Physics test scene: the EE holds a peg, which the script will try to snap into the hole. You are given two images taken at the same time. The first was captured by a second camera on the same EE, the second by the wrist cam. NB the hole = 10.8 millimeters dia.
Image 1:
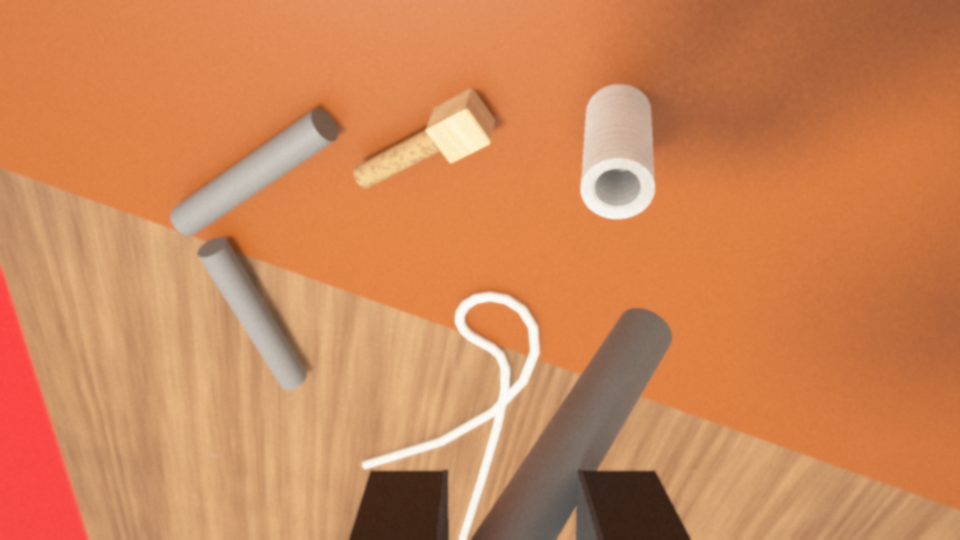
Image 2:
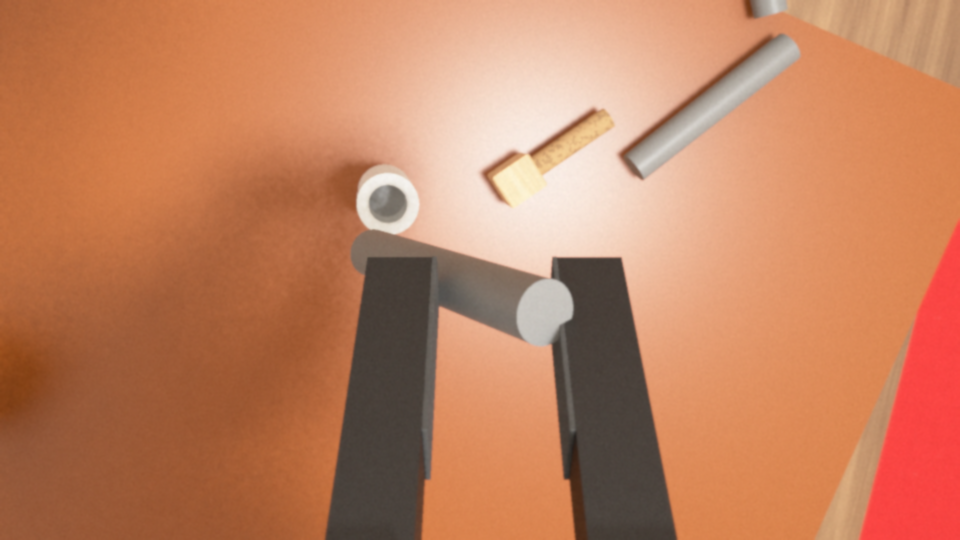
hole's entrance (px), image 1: (617, 189)
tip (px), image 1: (645, 330)
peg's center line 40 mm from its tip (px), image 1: (543, 492)
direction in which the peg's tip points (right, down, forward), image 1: [0.52, -0.57, 0.64]
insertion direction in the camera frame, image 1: [0.14, -0.65, 0.75]
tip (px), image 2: (372, 252)
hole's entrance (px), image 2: (388, 204)
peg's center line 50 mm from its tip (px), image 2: (497, 296)
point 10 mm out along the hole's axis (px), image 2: (389, 208)
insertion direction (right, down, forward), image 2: [-0.14, -0.20, 0.97]
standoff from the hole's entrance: 51.1 mm
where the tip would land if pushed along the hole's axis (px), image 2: (370, 220)
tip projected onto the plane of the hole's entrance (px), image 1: (640, 174)
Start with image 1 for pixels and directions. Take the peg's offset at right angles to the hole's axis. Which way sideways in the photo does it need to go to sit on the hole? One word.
left
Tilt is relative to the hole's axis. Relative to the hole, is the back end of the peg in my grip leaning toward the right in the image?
No
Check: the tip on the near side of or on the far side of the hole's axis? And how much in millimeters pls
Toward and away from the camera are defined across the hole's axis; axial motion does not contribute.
near side, 3.8 mm
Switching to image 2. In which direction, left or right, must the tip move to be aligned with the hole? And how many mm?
right, 4.8 mm
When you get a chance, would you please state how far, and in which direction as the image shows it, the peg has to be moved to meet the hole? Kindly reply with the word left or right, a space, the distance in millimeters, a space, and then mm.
right 4.8 mm
